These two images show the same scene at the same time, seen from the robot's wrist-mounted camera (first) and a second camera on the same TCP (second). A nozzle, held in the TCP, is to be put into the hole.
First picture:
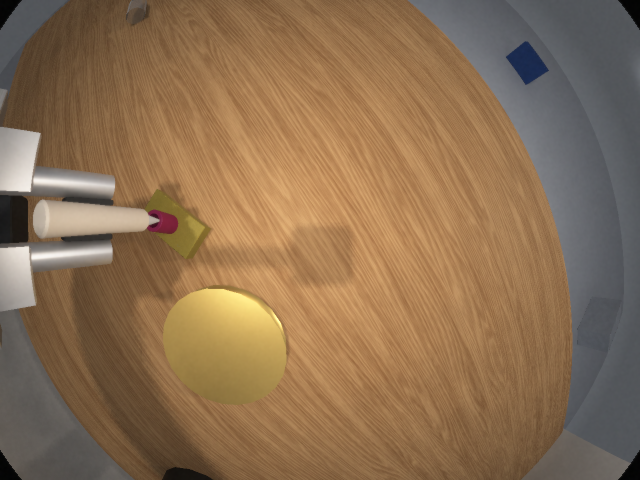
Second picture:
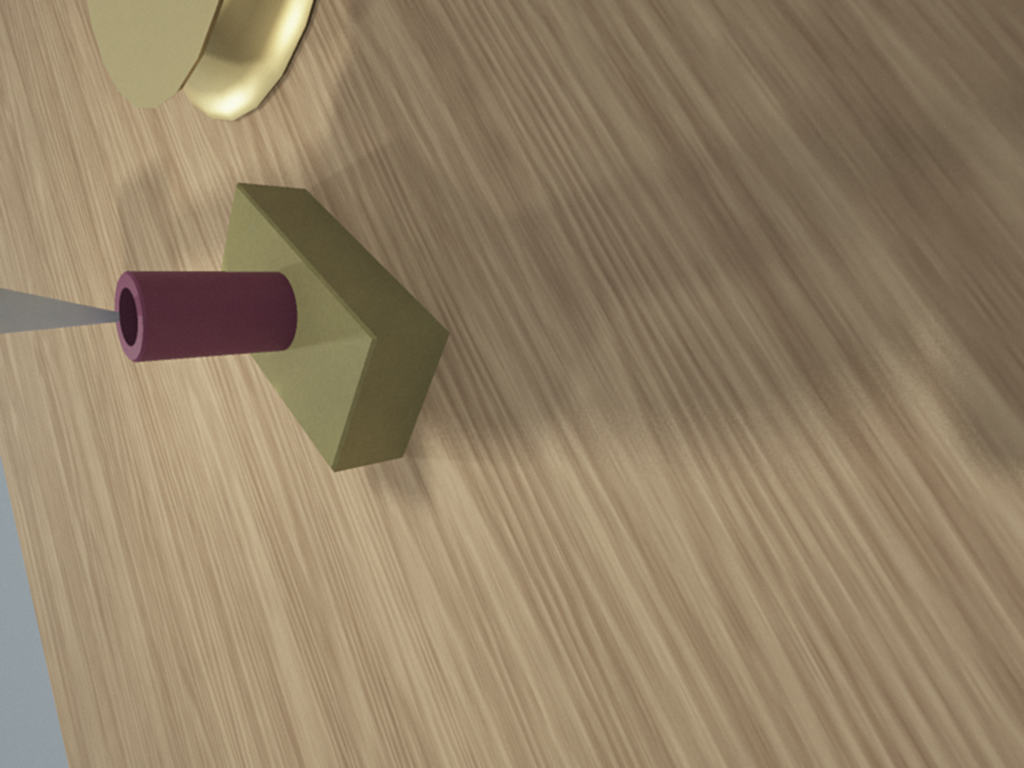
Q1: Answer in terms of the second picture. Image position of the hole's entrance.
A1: (128, 317)
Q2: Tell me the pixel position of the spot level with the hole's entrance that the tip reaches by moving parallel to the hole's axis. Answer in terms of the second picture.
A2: (119, 316)
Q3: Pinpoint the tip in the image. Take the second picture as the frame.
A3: (117, 317)
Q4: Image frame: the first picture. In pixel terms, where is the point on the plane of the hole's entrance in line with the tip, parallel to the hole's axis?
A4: (158, 220)
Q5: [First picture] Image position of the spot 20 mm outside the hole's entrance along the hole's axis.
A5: (135, 216)
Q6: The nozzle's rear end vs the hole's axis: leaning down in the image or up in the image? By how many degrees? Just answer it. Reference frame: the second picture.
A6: 6° up
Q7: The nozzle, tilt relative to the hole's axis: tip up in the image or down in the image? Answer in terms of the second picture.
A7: down
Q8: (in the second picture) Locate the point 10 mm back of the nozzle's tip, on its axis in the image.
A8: (42, 313)
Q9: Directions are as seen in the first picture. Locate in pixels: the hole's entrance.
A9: (153, 220)
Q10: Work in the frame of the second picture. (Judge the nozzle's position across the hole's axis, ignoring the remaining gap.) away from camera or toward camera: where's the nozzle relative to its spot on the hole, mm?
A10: away from camera, 4.3 mm
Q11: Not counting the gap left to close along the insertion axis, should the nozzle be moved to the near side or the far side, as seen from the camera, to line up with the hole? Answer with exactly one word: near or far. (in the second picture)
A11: near
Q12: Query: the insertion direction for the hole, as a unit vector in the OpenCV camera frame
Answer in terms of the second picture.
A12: [0.71, -0.10, 0.70]
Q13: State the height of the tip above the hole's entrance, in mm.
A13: 0.2
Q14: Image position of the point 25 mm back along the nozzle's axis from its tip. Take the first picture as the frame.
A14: (135, 220)
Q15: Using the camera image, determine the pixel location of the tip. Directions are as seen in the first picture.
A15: (158, 220)
